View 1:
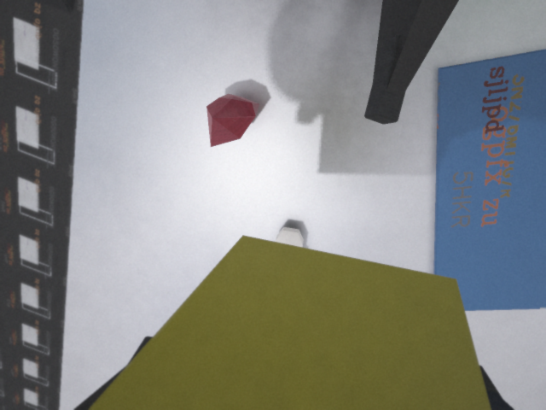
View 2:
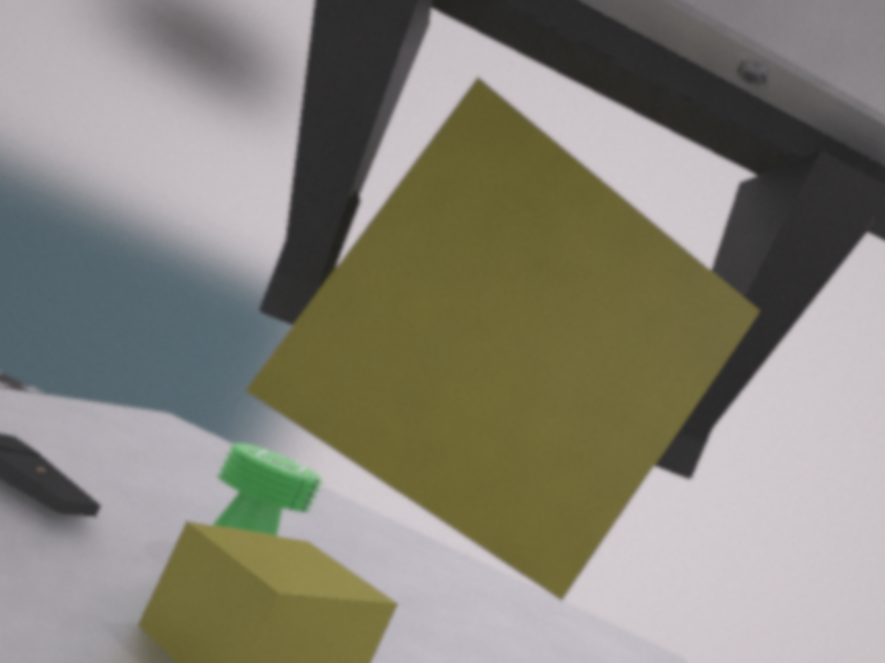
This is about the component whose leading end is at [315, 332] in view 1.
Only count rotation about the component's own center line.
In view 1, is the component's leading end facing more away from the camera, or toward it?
Toward
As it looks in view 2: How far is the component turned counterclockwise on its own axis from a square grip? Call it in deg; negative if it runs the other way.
-14
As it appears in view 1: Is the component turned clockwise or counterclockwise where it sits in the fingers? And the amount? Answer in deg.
Clockwise, 14°
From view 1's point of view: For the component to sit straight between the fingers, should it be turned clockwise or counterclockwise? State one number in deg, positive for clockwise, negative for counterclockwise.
-14
